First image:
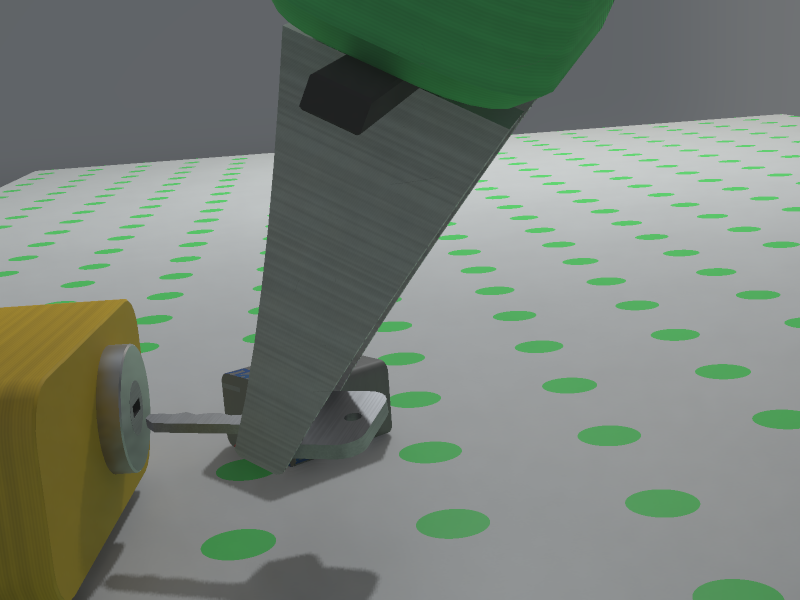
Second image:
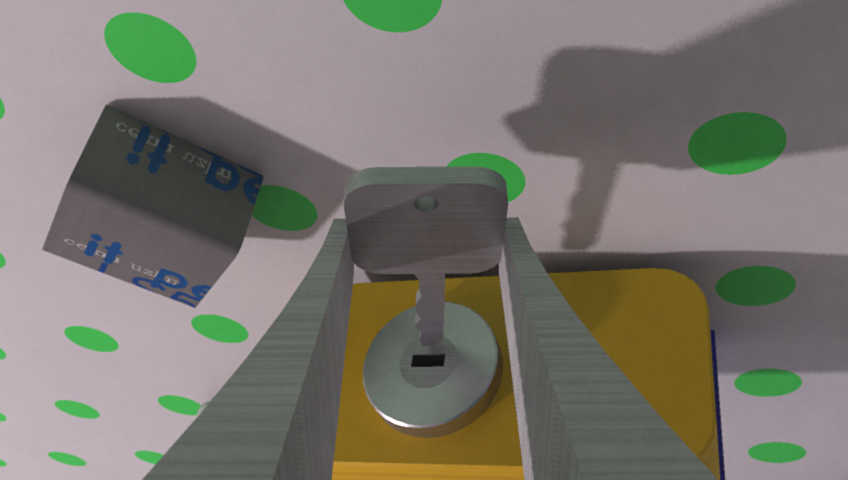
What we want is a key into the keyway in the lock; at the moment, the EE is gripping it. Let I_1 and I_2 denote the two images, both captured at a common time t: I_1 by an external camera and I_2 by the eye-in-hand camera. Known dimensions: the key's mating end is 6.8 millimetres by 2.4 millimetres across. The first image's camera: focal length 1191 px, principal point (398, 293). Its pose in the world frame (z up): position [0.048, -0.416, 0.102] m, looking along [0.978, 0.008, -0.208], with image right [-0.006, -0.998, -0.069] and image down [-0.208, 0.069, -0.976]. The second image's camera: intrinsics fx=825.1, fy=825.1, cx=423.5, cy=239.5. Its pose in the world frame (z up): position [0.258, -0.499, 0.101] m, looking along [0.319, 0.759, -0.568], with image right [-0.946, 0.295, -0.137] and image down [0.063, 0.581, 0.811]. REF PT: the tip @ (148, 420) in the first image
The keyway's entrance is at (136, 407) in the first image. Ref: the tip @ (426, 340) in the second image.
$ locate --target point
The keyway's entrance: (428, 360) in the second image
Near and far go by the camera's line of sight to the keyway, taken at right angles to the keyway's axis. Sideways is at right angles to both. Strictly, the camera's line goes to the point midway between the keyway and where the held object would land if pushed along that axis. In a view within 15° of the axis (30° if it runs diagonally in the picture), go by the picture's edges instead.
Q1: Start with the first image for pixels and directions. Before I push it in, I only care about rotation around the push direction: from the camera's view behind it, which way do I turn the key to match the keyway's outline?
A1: Clockwise
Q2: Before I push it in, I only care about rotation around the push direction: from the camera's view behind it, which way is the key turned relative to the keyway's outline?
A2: Counterclockwise
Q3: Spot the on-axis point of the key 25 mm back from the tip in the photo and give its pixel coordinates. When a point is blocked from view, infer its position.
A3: (246, 422)
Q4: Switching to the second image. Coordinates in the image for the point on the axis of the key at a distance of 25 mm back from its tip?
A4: (426, 279)
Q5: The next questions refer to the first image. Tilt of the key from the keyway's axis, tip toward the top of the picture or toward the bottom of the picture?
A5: Up
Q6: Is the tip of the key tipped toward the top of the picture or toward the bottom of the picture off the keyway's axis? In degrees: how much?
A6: 4.1° up
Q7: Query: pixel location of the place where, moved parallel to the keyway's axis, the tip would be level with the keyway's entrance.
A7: (138, 421)
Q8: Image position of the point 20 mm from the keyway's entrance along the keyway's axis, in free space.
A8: (221, 401)
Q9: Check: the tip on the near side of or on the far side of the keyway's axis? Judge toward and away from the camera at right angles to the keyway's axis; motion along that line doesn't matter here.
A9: Far side
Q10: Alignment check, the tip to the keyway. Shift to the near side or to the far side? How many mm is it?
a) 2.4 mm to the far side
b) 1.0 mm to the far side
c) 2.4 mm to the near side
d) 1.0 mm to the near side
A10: d
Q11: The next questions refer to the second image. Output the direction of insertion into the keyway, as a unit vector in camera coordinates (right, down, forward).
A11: [0.29, 0.58, 0.76]
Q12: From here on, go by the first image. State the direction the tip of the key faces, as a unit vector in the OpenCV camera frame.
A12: [-0.95, 0.02, 0.30]
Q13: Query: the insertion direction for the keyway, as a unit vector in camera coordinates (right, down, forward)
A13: [-1.00, 0.07, 0.01]
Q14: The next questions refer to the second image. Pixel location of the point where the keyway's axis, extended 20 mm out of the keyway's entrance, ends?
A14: (398, 312)
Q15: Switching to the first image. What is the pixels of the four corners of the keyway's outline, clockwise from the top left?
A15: (138, 397), (140, 408), (133, 418), (132, 406)
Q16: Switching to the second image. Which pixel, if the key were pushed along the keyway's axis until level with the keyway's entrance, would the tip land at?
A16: (430, 346)
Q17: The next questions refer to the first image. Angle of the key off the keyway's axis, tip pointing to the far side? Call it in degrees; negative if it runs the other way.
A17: 16.6
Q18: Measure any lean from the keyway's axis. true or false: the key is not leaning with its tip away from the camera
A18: false
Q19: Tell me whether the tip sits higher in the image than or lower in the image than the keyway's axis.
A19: Lower
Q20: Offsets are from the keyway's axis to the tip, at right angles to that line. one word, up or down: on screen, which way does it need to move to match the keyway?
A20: up
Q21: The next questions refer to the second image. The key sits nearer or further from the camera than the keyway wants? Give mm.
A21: Further, 2.8 mm.
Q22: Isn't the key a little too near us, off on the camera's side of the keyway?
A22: No
